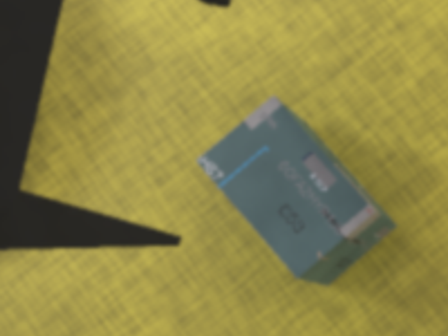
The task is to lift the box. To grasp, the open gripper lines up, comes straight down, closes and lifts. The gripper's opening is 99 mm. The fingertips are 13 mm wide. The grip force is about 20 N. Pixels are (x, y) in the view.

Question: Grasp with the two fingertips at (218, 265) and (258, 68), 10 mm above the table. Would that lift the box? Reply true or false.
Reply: false
